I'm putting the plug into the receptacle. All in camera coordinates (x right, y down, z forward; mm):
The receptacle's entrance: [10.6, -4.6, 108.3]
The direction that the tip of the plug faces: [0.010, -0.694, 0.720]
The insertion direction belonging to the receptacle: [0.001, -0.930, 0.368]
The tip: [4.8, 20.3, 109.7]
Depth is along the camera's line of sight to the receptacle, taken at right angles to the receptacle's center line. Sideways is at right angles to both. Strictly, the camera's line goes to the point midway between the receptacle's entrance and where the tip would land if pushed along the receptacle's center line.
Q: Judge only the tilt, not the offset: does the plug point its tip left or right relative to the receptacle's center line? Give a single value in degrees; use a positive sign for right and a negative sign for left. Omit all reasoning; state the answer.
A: -1
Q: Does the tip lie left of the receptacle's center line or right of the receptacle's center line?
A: Left
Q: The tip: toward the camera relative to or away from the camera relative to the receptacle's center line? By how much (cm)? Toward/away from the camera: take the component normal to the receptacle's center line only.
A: 1.00 cm away
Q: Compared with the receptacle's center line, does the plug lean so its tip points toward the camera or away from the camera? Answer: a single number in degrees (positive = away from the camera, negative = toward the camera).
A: 24
